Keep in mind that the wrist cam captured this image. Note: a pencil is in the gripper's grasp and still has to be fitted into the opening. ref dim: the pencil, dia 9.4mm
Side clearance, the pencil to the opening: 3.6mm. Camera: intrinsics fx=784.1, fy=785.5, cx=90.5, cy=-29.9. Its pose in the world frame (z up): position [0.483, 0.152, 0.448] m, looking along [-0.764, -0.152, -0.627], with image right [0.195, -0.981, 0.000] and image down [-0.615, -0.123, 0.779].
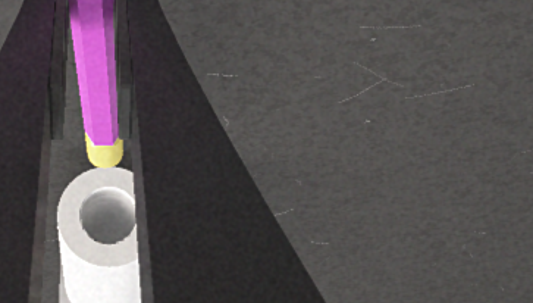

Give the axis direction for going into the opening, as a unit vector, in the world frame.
[-0.98, -0.21, 0.00]

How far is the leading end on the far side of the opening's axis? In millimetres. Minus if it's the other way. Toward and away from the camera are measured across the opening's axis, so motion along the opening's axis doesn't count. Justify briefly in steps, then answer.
Leading end at (105, 153), opening at (108, 215)
Gap along the axis ≈ 32.3 mm
Pushed straight in, it lands at (105, 201)
Its miss has a component of 13.6 px away from the camera
Scale that way ≈ 3.25 px/mm
Offset = 13.6 / 3.25 = 4.2 mm
Final answer: 4.2

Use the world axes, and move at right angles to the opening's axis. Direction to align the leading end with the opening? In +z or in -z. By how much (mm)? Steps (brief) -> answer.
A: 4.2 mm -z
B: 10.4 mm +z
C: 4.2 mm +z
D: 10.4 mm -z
Move right ≈ 1.0 mm, along [0.21, -0.98, 0.02]
Move away from the camera ≈ -4.2 mm, along [0.00, -0.02, -1.00]
z: 1.0 × 0.02 + -4.2 × -1.0 = 4.2 mm
Final answer: C

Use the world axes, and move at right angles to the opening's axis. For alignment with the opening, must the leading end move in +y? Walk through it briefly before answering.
Move right ≈ 1.0 mm, along [0.21, -0.98, 0.02]
Move away from the camera ≈ -4.2 mm, along [0.00, -0.02, -1.00]
y: 1.0 × -0.98 + -4.2 × -0.02 = -0.9 mm
Final answer: No

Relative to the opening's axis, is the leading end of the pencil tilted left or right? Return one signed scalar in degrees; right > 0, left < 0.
3

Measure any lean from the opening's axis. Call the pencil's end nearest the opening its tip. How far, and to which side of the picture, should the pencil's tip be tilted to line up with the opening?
3° to the left

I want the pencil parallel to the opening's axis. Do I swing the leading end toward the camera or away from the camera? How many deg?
Away, 1°

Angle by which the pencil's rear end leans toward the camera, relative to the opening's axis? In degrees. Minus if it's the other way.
-1

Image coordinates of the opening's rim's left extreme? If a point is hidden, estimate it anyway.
(80, 214)

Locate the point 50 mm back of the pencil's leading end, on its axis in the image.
(95, 49)

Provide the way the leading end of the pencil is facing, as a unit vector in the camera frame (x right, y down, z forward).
[0.06, 0.63, 0.77]

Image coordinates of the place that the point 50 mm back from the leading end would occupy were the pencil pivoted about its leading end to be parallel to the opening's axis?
(105, 51)
